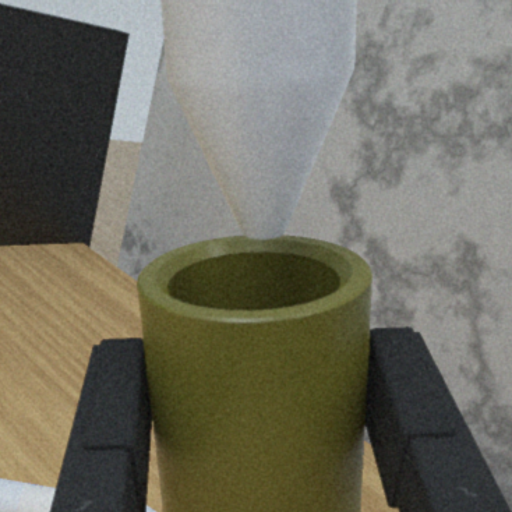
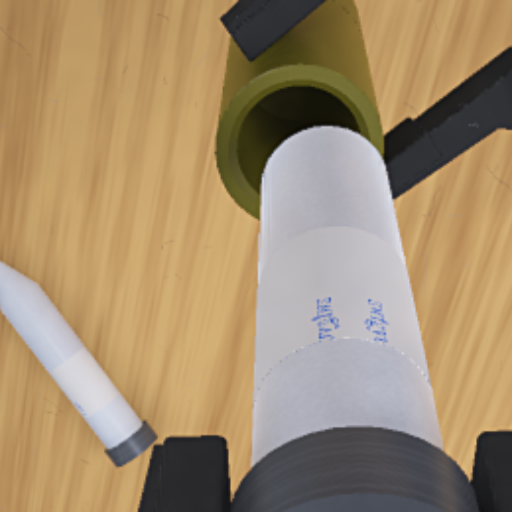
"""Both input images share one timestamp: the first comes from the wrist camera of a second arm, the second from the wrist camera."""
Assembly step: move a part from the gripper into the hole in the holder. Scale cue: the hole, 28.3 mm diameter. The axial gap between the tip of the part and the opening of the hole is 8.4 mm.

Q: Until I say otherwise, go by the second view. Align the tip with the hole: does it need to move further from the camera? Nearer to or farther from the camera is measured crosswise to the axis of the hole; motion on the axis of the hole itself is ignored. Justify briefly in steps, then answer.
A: The second view: tip at (320, 144), hole at (299, 152)
The first view: tip at (264, 232), hole at (252, 270)
Let g be the gap along the axis, d the offset away from the second view's camera, and s the offset to the right in the second view
s ≈ 4.8 mm
In the second view it looks -1.3 mm out along the axis: 0.37 g + 0.93 d - 0.03 s = -1.3
In the first view it looks 5.6 mm out along the axis: 0.93 g + 0.17 d - 0.32 s = 5.6
Solving: g = 8.5 mm, d = -4.6 mm
=> Yes

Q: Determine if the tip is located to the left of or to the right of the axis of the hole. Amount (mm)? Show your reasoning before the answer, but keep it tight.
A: Tip at (320, 144), hole at (299, 152)
Gap along the axis ≈ 8.4 mm
Pushed straight in, it lands at (319, 130)
Its miss has a component of 21.5 px to the right
Scale that way ≈ 4.5 px/mm
Offset = 21.5 / 4.5 = 4.8 mm
=> Right, 4.8 mm
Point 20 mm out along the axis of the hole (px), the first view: (248, 145)
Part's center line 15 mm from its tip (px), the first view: (261, 129)
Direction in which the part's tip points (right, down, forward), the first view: [0.06, 0.89, 0.44]
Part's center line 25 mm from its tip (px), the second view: (324, 194)
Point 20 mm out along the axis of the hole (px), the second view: (300, 189)
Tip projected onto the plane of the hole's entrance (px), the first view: (265, 284)
